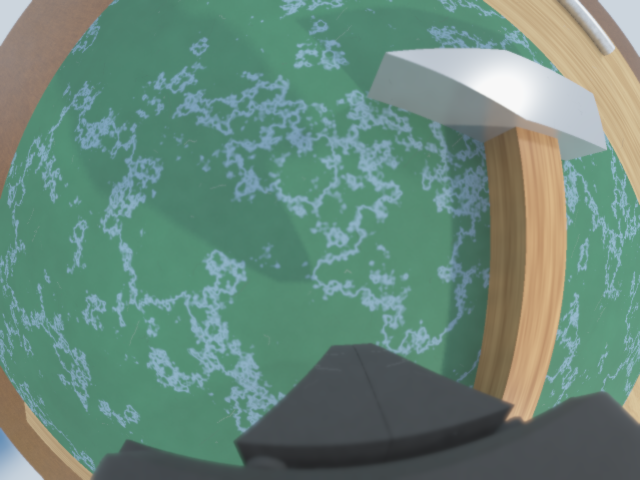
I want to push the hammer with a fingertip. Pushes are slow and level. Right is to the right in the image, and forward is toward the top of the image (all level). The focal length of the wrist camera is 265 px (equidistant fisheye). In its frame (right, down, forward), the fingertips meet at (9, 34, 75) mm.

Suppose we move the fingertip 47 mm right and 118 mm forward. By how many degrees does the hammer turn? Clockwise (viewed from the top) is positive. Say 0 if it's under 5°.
41
